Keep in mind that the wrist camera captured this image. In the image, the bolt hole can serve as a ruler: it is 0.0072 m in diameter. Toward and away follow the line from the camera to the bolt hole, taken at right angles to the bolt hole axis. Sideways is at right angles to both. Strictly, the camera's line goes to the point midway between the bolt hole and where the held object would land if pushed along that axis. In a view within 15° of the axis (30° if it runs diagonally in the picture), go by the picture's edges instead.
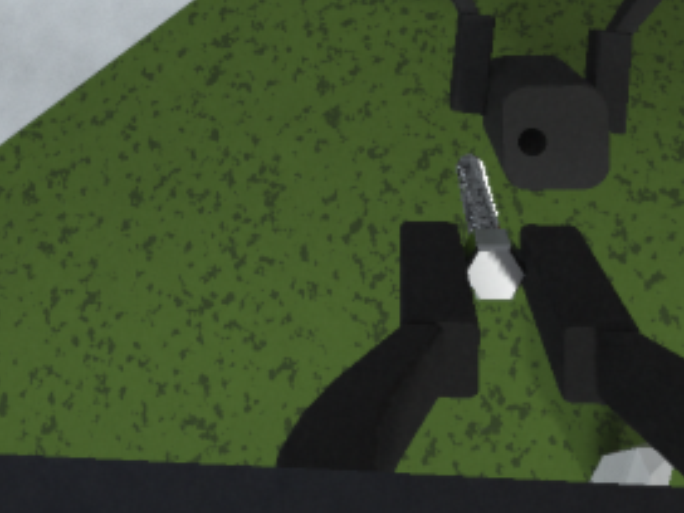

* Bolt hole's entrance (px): (532, 142)
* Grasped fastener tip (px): (469, 166)
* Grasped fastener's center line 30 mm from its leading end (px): (487, 241)
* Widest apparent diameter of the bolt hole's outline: 29 px
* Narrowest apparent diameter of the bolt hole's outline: 28 px
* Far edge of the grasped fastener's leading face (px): (474, 178)
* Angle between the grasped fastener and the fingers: 4.2°
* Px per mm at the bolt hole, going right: 4.0
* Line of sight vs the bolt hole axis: 21.3°
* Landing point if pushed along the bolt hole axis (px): (459, 135)
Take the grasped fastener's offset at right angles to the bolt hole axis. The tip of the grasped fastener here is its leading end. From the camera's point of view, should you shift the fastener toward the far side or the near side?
The far side
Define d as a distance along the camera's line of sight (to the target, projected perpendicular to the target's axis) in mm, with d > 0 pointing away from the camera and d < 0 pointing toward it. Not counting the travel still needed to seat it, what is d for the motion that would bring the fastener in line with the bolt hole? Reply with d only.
9.1
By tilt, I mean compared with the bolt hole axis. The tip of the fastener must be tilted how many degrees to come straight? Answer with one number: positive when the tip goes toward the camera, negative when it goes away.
-3.5°
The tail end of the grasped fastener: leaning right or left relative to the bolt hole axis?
Left
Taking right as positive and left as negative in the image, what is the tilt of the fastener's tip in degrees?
2.4°
